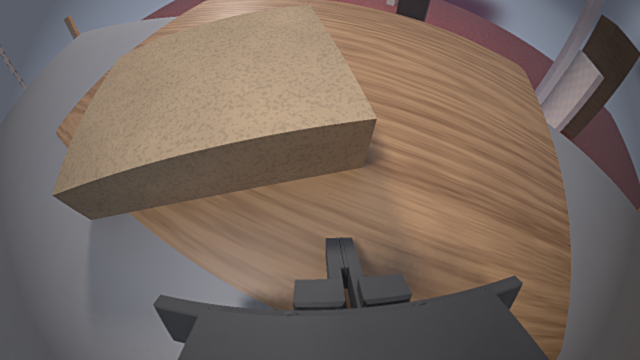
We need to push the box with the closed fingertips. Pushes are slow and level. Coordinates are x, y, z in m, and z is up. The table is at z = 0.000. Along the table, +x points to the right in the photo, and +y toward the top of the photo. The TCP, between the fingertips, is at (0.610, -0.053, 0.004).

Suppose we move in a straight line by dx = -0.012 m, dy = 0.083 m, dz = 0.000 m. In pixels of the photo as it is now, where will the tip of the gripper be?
(314, 115)

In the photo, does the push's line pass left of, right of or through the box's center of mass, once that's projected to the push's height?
Right of it

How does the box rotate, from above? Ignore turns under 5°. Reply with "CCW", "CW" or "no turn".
CCW

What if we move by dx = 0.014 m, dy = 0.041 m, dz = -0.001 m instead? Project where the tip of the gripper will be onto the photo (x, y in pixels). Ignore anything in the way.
(361, 172)

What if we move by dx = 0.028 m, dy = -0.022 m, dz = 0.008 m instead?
(405, 288)
